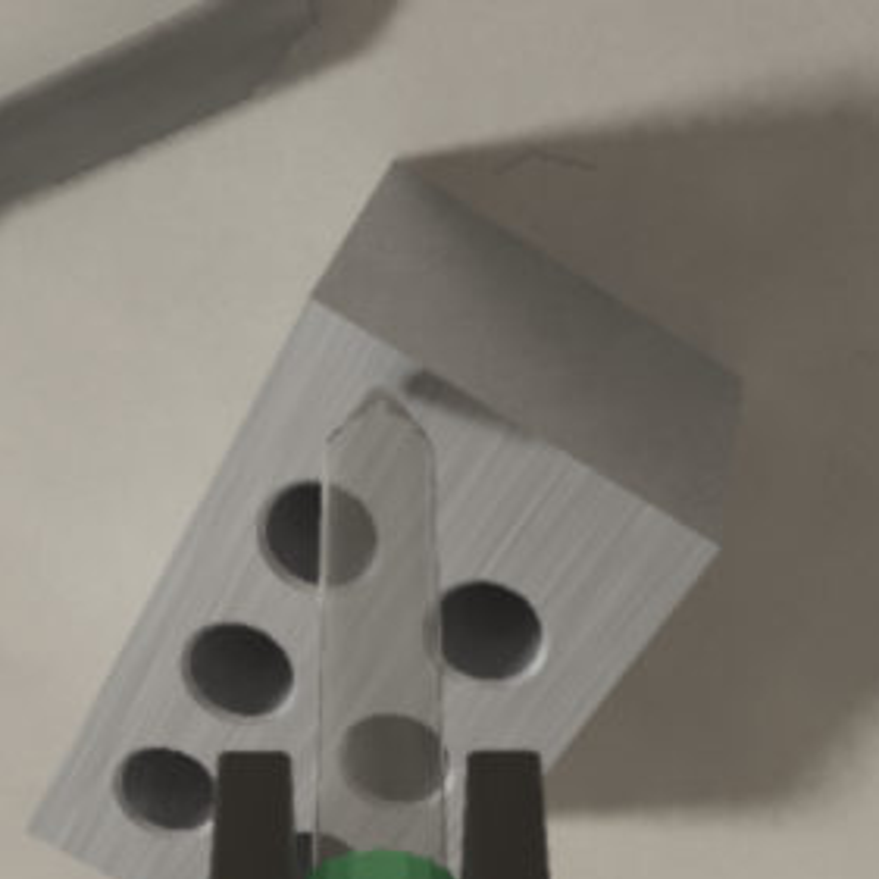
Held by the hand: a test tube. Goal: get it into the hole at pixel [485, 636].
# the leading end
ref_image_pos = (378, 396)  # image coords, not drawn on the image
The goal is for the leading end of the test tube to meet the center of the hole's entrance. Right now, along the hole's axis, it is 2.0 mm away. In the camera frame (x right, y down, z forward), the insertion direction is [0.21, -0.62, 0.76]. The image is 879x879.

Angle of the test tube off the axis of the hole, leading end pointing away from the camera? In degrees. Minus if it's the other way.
-9
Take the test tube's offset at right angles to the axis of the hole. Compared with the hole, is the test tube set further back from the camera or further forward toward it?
Further forward
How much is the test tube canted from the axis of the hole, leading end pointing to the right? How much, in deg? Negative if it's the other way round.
-15
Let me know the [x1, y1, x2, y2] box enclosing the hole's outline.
[429, 586, 541, 685]
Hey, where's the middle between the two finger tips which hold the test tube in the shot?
(379, 860)
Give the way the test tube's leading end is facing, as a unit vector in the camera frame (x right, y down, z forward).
[0.00, -0.79, 0.62]
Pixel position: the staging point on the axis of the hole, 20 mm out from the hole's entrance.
(447, 755)
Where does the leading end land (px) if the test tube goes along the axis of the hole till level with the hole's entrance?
(383, 387)
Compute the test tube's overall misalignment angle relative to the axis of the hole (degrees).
17°
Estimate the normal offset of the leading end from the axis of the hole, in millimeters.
26 mm
